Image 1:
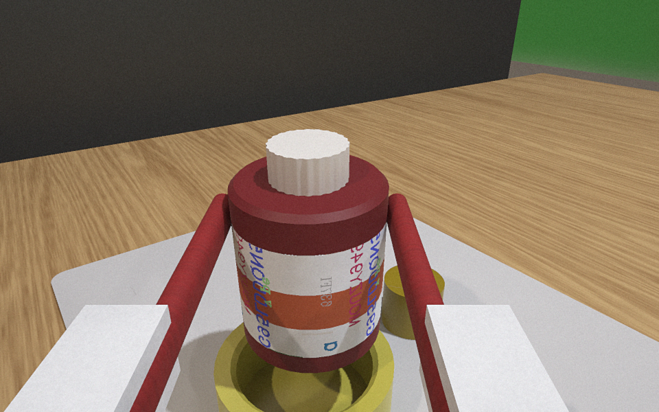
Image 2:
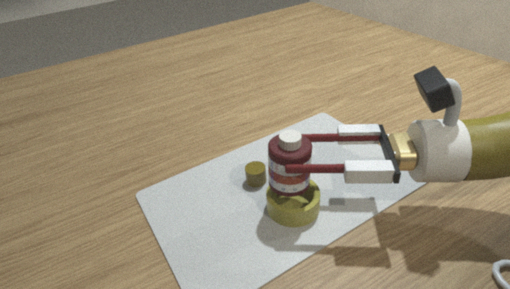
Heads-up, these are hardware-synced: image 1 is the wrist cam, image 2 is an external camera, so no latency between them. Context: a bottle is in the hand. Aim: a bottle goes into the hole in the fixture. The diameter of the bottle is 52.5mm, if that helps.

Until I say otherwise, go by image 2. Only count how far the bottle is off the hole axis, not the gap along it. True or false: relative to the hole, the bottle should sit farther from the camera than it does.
False

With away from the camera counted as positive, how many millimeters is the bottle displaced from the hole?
3.2 mm

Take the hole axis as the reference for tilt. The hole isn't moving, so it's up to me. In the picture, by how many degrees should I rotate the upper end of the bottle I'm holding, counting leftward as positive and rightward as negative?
2°

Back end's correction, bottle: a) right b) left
b
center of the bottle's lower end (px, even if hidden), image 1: [312, 323]
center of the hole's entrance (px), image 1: [304, 358]
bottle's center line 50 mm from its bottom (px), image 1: [309, 212]
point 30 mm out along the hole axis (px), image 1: [302, 296]
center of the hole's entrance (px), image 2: [292, 192]
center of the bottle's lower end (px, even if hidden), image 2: [288, 183]
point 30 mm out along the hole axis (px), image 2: [292, 175]
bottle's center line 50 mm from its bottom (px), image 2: [289, 152]
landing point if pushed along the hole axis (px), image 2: [289, 191]
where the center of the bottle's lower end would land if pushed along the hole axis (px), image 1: [313, 349]

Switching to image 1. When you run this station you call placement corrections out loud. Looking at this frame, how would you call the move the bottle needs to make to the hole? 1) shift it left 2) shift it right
1
